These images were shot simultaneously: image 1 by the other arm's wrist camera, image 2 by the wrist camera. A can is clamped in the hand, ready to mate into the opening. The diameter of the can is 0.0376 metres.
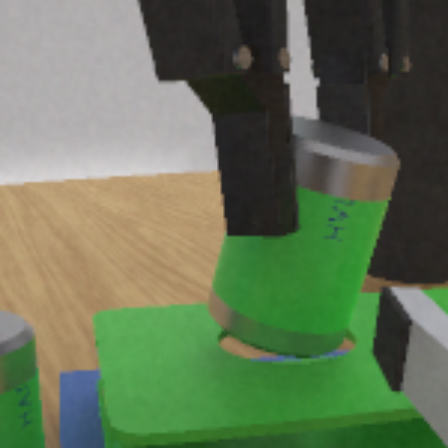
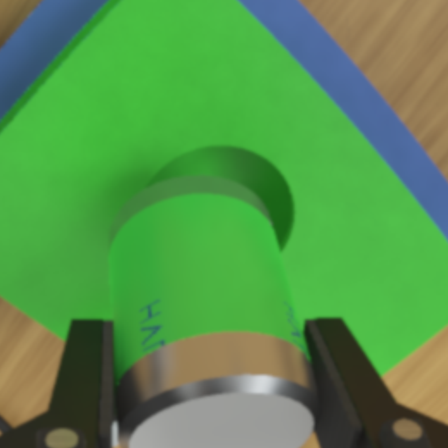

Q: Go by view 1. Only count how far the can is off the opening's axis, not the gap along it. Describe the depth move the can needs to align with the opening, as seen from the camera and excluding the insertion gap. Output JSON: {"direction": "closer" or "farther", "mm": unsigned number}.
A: {"direction": "farther", "mm": 6.4}
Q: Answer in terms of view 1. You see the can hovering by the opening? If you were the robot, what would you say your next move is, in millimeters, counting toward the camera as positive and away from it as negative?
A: -6.4 mm
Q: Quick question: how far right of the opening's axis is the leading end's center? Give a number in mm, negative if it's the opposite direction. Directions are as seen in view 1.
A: -3.6
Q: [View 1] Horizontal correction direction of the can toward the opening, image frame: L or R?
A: R
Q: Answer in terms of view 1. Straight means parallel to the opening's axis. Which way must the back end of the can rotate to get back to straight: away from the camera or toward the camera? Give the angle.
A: Away from the camera, 6°
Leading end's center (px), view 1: [274, 326]
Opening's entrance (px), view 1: [287, 338]
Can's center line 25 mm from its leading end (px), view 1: [299, 239]
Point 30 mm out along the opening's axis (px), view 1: [288, 231]
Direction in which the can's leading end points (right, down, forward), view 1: [-0.22, 0.89, 0.39]
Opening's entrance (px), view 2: [216, 220]
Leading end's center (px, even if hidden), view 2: [189, 232]
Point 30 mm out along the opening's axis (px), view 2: [237, 290]
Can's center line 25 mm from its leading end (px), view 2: [203, 318]
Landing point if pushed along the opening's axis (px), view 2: [186, 221]
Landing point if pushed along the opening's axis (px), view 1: [273, 345]
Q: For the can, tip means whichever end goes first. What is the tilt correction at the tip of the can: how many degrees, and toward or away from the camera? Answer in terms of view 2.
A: 15° away from the camera
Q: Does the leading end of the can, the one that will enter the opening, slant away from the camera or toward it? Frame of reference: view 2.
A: toward
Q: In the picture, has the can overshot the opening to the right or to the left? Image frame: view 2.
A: It has overshot to the left.
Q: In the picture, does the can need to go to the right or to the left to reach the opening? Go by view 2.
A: It needs to go to the right.
